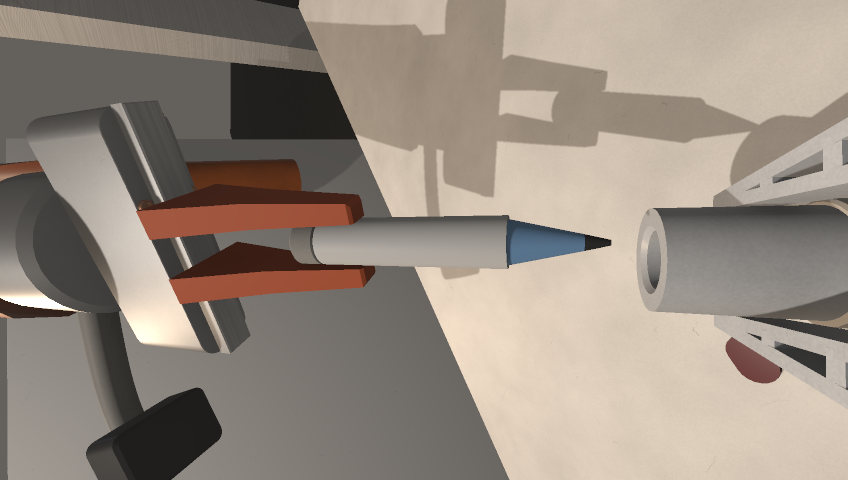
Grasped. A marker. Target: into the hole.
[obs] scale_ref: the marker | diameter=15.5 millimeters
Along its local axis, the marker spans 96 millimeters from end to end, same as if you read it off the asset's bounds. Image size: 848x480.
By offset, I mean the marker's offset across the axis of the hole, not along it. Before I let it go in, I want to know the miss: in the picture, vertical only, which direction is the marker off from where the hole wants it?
Up

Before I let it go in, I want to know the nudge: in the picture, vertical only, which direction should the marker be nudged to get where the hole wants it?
Down

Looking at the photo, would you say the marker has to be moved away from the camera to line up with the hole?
Yes

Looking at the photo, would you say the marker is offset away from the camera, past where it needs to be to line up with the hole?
No

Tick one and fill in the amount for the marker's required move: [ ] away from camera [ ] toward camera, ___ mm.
Away from camera, 11 mm
